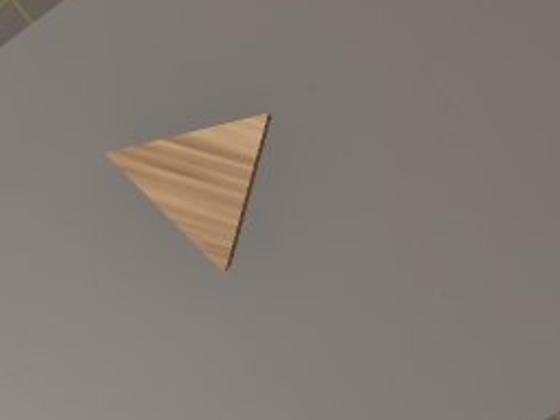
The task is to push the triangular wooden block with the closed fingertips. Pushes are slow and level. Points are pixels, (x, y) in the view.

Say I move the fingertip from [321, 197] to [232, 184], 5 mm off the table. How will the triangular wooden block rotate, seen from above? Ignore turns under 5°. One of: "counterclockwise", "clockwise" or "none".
none
